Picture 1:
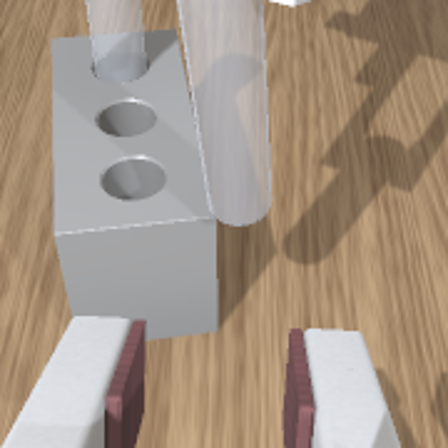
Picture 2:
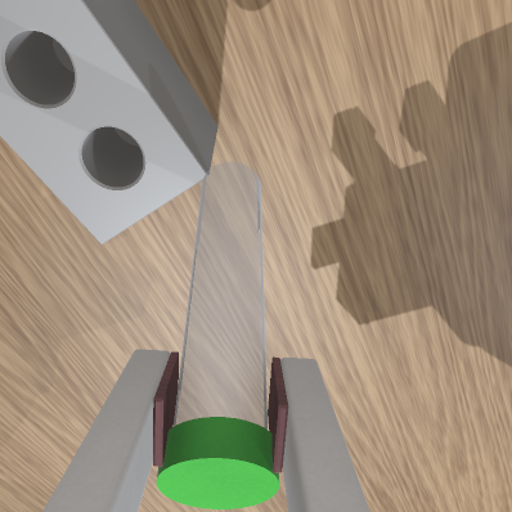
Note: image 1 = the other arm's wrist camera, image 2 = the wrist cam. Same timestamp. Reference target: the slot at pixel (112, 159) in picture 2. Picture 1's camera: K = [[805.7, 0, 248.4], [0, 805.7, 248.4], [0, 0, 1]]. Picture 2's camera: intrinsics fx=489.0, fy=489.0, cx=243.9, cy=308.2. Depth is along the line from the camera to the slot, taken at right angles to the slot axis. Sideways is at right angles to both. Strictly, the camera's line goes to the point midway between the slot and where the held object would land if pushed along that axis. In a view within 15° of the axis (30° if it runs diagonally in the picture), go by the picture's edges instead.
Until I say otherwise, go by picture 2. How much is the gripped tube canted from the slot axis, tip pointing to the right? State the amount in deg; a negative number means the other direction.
-4
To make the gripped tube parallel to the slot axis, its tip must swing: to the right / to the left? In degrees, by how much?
4 degrees right
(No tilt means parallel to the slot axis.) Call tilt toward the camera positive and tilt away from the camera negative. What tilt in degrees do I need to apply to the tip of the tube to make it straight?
-10°
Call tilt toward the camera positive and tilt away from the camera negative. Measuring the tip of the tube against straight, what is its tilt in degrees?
+10°
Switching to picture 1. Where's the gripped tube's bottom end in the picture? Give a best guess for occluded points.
(240, 202)
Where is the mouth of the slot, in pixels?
(133, 177)
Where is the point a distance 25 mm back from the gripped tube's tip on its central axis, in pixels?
(235, 150)
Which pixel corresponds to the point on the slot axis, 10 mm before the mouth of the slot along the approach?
(131, 154)
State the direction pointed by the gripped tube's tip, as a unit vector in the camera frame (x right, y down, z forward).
[0.05, 0.56, 0.83]
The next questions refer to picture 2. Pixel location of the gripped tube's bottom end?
(231, 186)
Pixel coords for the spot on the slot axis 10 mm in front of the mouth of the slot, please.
(105, 169)
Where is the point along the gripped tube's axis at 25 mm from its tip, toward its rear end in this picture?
(229, 231)
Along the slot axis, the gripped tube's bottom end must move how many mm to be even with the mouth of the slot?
9.6 mm
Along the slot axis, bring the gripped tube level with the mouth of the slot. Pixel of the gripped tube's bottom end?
(232, 175)
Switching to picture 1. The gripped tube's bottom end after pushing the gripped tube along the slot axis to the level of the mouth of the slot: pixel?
(239, 223)
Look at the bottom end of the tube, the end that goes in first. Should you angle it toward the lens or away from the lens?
toward
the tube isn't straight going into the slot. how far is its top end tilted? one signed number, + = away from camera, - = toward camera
-9°
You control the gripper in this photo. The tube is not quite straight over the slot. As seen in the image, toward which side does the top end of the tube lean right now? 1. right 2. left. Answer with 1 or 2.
2
